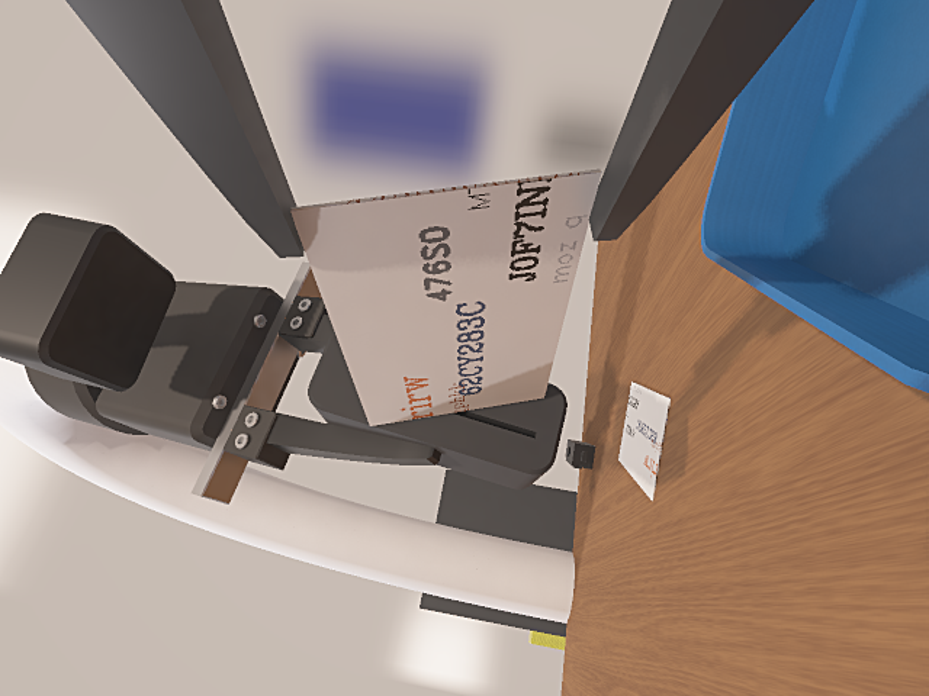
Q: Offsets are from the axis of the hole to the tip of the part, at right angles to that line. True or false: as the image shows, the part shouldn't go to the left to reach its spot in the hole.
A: False
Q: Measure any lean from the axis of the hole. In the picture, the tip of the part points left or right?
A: right
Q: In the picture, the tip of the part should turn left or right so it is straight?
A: left
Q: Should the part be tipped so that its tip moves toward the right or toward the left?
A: Its tip should move toward the left.
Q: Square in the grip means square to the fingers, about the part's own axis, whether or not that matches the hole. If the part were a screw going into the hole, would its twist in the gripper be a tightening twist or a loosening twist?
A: It would be a loosening twist of 4 degrees.
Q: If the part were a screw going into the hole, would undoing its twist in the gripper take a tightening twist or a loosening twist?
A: It would take a tightening twist of 4 degrees.
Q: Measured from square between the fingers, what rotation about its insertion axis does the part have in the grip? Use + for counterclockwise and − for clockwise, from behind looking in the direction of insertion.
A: 4°
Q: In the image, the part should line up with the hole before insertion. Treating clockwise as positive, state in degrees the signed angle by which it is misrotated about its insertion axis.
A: -26°
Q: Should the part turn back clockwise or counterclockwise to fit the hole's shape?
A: clockwise
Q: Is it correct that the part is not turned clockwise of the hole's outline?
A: Yes
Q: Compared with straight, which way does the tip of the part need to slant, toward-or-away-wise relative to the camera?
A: Away from the camera
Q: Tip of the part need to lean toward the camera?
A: No
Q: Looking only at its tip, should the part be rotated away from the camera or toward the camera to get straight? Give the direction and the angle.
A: Away from the camera, 11°
